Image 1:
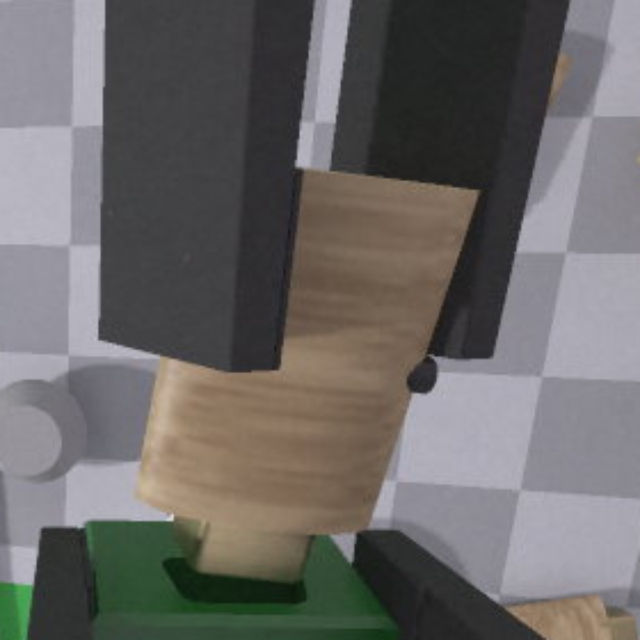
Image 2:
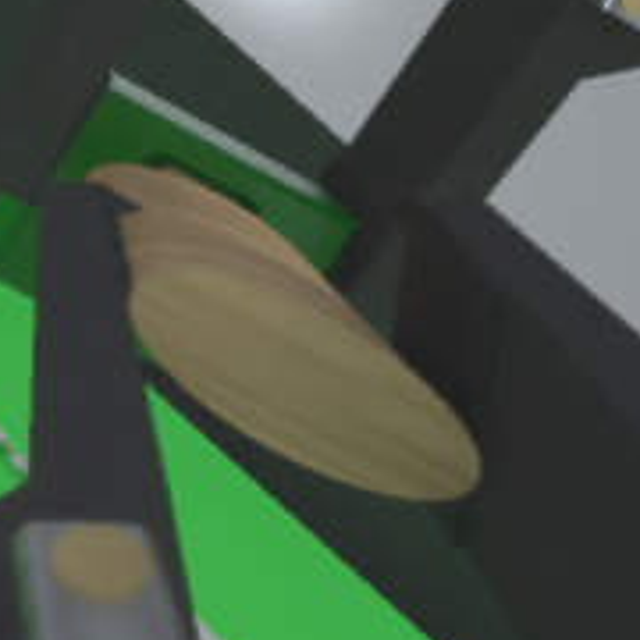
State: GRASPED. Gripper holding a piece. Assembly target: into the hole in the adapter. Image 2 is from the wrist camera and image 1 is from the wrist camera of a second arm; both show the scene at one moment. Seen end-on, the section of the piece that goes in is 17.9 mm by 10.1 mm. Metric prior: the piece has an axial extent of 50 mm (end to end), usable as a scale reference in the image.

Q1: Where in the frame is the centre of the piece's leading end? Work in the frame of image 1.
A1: [239, 558]

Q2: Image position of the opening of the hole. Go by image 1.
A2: [237, 579]

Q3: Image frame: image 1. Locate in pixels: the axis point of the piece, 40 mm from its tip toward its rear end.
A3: [315, 261]

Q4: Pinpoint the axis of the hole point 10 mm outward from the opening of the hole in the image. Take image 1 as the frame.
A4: [244, 513]

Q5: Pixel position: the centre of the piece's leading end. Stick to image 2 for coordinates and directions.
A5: [193, 226]

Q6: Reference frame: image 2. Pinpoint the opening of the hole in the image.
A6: [186, 217]

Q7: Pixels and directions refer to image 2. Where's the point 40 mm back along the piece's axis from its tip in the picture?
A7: [274, 343]

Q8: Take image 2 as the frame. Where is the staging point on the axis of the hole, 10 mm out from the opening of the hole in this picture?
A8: [206, 247]

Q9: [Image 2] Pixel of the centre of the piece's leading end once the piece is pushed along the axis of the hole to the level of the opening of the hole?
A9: [186, 217]

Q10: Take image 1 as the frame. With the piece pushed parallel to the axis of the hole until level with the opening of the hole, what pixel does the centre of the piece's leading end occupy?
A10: [236, 579]

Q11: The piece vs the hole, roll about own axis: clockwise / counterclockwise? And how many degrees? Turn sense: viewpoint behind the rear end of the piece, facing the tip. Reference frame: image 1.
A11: 0 deg

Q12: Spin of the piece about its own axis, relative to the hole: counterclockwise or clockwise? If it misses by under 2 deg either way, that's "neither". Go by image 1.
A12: neither

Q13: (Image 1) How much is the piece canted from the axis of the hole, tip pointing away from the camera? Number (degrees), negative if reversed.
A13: 1

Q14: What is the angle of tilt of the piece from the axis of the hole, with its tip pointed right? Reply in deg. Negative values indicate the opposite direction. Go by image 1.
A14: -7
